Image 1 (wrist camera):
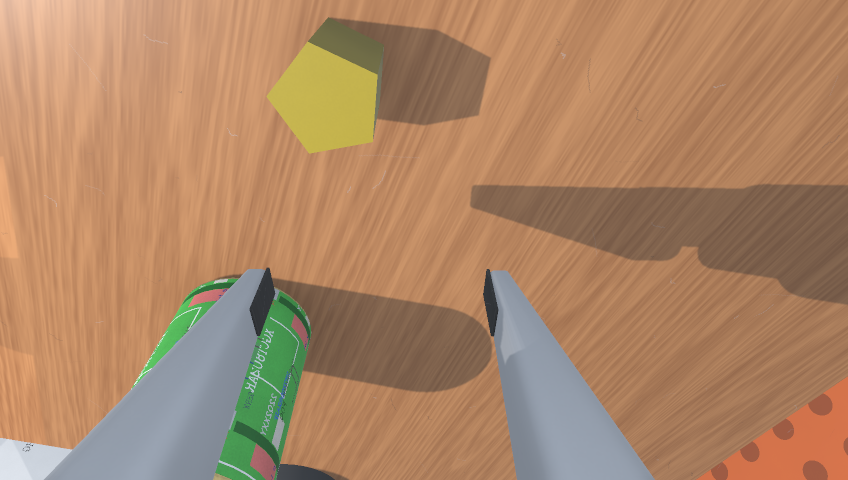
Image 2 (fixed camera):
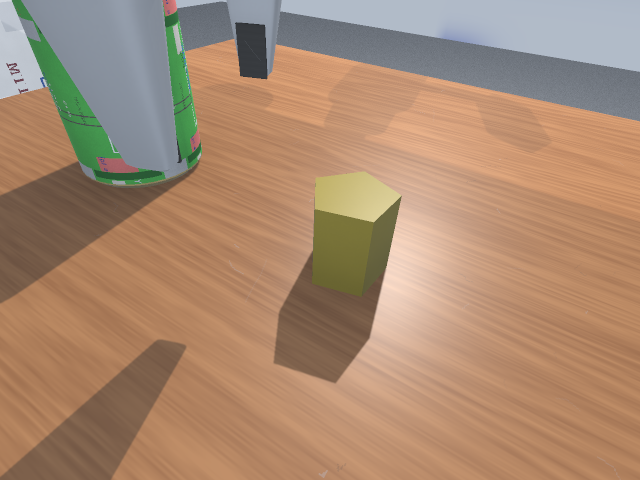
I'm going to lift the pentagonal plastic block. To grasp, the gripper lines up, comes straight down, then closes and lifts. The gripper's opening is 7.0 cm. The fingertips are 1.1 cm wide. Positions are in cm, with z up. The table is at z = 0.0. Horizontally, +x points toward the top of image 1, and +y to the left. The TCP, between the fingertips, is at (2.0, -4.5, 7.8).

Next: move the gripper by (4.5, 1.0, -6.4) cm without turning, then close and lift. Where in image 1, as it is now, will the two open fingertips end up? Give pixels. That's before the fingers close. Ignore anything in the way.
(265, 84) and (447, 87)

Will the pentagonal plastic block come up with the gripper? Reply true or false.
true

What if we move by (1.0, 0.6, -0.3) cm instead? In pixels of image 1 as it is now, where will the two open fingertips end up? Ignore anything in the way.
(250, 251) and (467, 253)

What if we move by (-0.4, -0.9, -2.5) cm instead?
(314, 244) and (498, 246)

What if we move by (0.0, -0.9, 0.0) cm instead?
(301, 280) and (512, 281)

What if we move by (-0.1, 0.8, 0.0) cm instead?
(248, 282) and (459, 283)

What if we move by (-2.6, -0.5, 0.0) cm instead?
(300, 334) and (492, 334)

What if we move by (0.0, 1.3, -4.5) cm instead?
(267, 208) and (438, 210)

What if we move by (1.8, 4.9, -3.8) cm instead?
(156, 178) and (346, 181)

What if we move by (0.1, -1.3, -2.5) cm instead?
(323, 233) and (510, 235)
